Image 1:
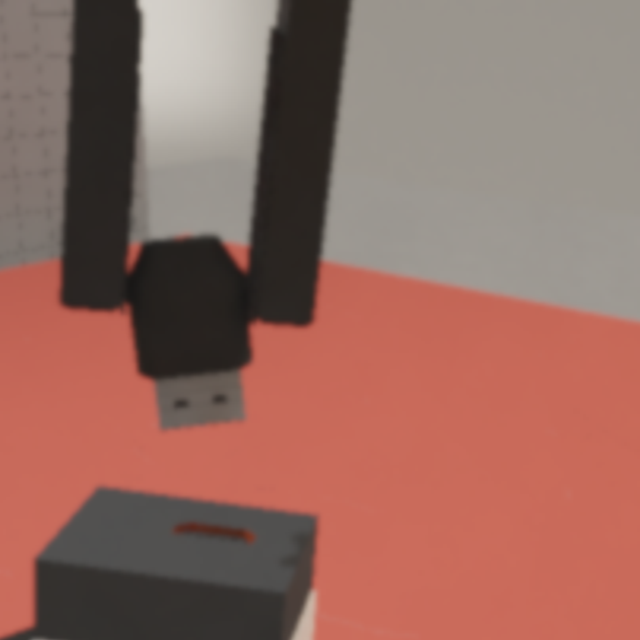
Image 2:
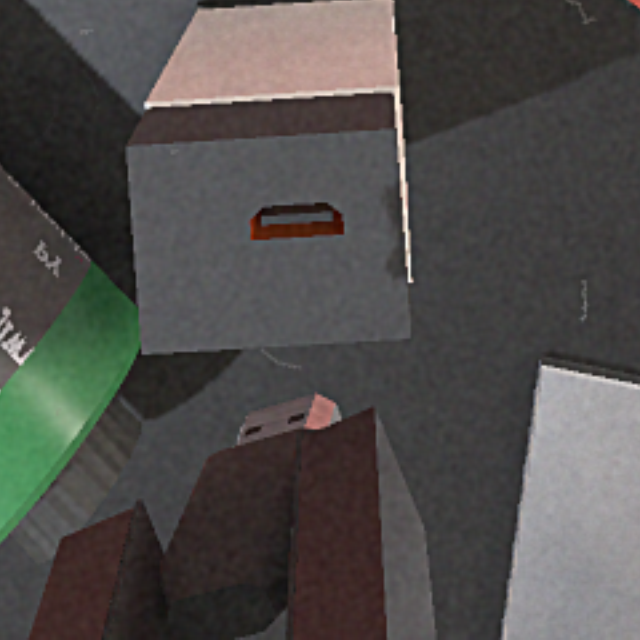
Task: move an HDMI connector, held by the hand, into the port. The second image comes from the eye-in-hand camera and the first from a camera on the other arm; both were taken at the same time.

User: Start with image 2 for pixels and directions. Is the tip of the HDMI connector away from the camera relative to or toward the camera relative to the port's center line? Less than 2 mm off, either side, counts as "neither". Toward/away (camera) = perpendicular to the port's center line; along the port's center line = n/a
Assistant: Away
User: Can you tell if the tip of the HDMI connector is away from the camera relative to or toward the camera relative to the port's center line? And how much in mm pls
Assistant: Away, 13.0 mm
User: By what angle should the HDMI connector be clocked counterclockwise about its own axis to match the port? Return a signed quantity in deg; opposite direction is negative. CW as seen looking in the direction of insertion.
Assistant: -17.9
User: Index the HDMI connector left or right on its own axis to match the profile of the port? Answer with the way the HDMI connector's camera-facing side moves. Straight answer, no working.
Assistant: Right
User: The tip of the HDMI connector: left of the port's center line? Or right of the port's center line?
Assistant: Right
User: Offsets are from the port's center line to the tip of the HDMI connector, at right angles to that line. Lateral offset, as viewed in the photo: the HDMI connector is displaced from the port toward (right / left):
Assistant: Right
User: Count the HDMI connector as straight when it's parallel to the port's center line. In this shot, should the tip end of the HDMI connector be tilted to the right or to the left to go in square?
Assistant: It should be tilted to the left.
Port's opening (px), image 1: x=215, y=531
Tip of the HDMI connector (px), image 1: x=202, y=422
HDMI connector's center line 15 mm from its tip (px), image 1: x=191, y=332
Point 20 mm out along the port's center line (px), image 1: x=220, y=426
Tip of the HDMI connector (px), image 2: x=289, y=418
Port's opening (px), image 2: x=296, y=221
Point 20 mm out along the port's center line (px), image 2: x=285, y=294
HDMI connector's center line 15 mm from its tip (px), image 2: x=258, y=505
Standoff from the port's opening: 25.5 mm
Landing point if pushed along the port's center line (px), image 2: x=303, y=306
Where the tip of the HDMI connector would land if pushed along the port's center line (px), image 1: x=196, y=563
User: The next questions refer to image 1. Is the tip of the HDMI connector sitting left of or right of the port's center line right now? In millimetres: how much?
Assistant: Left, 3.0 mm
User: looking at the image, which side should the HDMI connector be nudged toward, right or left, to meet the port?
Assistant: right
